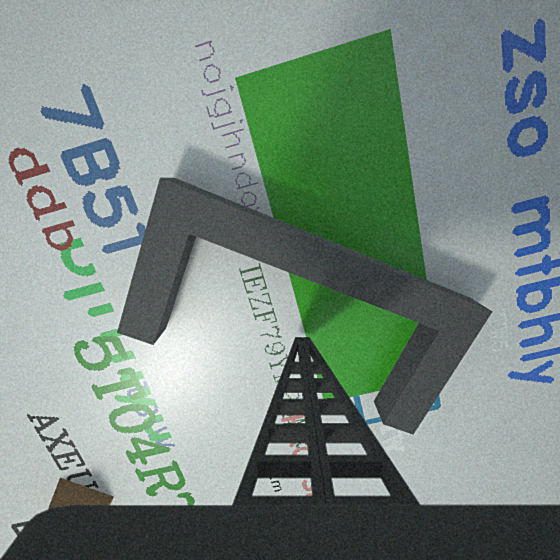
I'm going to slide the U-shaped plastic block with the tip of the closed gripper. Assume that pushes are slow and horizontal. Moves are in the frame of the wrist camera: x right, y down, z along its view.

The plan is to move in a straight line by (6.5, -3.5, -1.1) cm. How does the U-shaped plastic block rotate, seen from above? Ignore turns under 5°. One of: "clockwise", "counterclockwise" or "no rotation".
counterclockwise

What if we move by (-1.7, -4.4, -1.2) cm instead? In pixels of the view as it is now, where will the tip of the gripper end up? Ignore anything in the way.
(265, 244)

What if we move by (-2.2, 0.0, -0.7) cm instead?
(254, 344)
